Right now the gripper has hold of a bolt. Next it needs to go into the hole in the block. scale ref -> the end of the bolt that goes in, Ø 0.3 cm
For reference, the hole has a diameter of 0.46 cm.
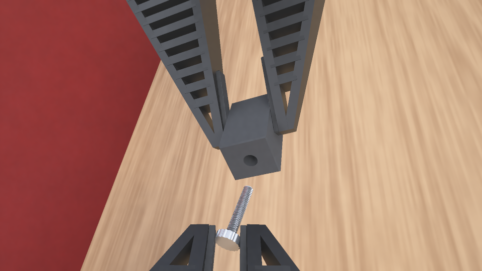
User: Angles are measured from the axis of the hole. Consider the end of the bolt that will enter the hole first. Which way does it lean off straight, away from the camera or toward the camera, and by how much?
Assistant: Toward the camera, 13°
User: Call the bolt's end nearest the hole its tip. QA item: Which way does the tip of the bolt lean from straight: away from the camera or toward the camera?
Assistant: The tip leans 13° toward the camera.
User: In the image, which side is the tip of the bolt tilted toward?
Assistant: Right
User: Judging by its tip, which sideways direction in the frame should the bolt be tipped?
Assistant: Left
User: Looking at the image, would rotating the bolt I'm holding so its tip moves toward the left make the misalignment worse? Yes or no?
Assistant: No
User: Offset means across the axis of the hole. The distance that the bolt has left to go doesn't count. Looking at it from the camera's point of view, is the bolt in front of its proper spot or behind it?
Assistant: behind
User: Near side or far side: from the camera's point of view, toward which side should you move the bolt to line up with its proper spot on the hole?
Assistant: Near side
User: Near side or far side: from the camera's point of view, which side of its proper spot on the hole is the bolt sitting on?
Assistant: Far side
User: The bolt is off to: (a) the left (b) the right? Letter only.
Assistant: b
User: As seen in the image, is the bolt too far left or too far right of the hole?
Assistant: Too far right
